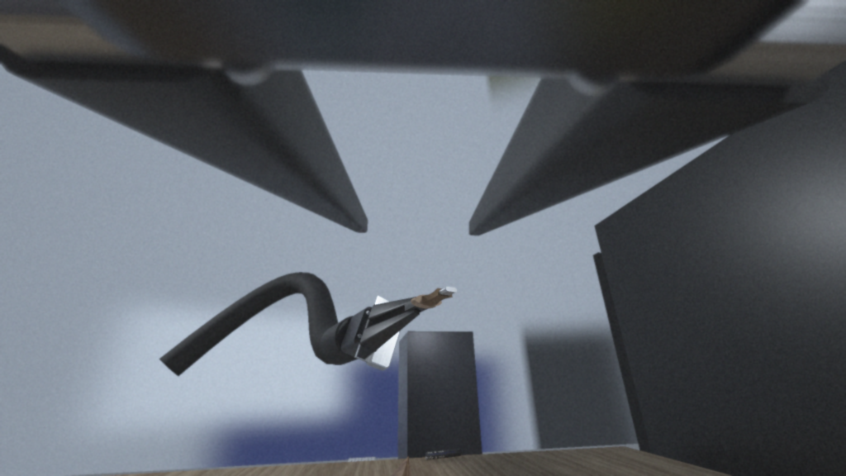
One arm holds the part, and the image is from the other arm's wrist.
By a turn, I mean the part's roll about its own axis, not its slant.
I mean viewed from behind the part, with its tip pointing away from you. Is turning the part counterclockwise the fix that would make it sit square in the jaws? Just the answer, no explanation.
Yes
